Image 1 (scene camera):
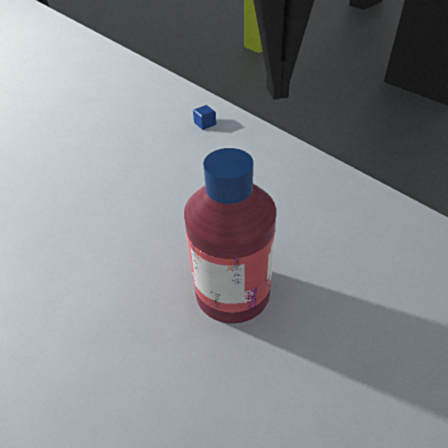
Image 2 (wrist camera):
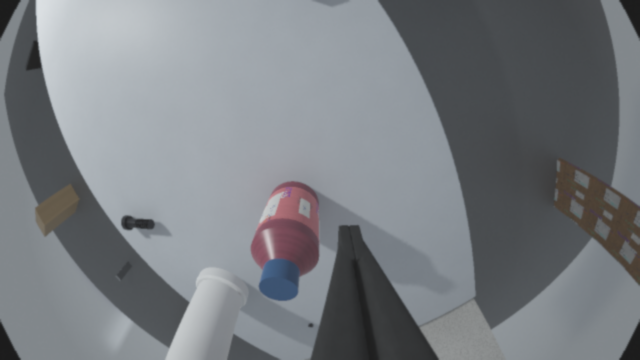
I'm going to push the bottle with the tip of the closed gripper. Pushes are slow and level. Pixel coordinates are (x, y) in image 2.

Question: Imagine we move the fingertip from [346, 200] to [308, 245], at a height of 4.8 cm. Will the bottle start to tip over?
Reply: No
